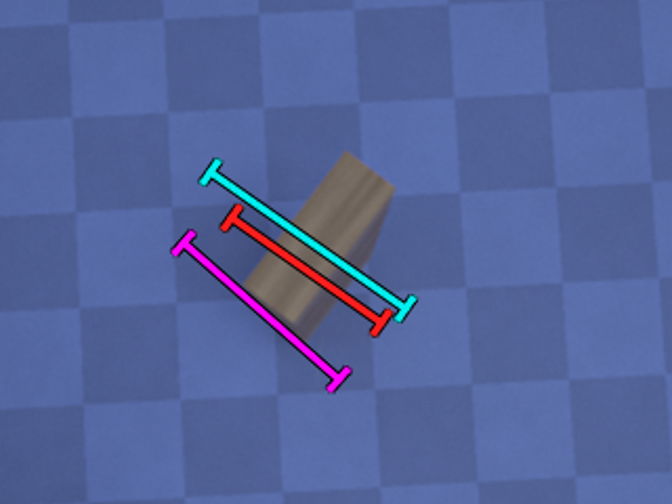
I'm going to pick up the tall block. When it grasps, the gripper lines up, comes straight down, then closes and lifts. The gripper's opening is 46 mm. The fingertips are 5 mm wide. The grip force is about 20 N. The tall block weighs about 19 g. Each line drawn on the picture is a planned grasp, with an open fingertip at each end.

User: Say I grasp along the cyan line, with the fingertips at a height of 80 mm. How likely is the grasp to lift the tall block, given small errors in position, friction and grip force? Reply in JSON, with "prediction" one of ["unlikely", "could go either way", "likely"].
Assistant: {"prediction": "unlikely"}
